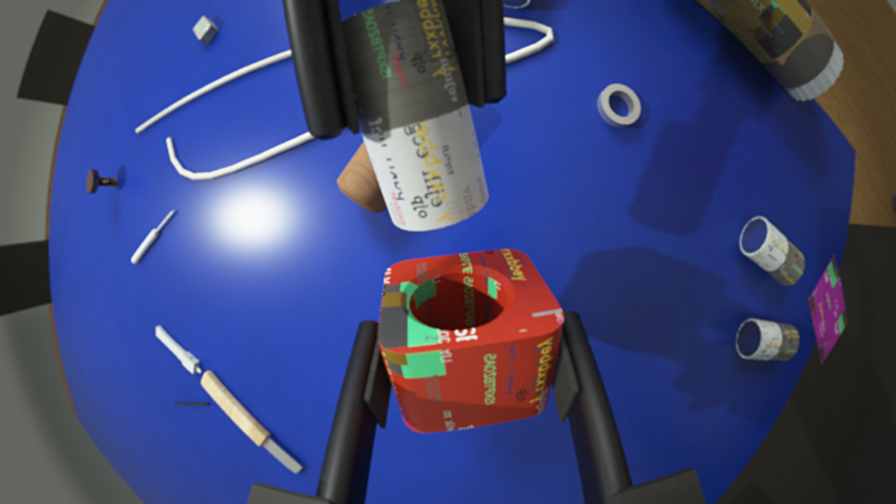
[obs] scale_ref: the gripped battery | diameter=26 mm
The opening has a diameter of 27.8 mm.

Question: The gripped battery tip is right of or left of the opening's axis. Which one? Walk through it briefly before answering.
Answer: Leading end at (440, 205), opening at (457, 292)
Gap along the axis ≈ 23.6 mm
Pushed straight in, it lands at (447, 281)
Its miss has a component of 8.6 px left
Scale that way ≈ 3.49 px/mm
Offset = 8.6 / 3.49 = 2.5 mm
Answer: left

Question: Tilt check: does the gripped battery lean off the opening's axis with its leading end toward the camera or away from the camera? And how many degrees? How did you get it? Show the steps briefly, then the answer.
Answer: If it were straight, the gripped battery would be seen about 71° from end-on
It's seen about 66° from end-on
Its back end leans 71 - 66 = 5° toward the camera, so its leading end points away from the camera
Answer: 5 degrees away

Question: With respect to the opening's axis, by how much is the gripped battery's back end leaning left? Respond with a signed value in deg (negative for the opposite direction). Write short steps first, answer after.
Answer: Leading end at (440, 205)
50 mm back along its center line: (385, 15)
If it were straight, that would be at (421, 11)
The difference has a component of 35.2 px left
At about 4.37 px/mm, that's 35.2 / 4.37 = 8.1 mm
Its back end leans asin(8.1 / 50) = 9° that way, so its leading end points right
Answer: +9

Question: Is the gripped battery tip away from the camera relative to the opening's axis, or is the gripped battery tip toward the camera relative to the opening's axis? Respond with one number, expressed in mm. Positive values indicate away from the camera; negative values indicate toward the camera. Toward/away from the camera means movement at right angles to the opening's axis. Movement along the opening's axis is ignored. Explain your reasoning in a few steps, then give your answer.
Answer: Leading end at (440, 205), opening at (457, 292)
Gap along the axis ≈ 23.6 mm
Pushed straight in, it lands at (447, 281)
Its miss has a component of 12.4 px away from the camera
Scale that way ≈ 1.93 px/mm
Offset = 12.4 / 1.93 = 6.4 mm
Answer: +6.4

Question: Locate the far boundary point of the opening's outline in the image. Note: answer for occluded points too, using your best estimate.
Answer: (454, 267)

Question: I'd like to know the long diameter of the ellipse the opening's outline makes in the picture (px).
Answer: 99

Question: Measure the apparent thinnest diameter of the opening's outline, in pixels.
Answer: 57

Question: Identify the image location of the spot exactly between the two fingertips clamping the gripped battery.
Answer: (409, 112)

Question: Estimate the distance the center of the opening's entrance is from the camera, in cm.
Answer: 9.1 cm

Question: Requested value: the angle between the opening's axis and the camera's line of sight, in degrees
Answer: 55

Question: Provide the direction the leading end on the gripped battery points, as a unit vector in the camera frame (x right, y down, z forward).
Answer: [0.24, 0.81, 0.53]

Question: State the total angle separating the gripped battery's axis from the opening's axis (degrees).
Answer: 11
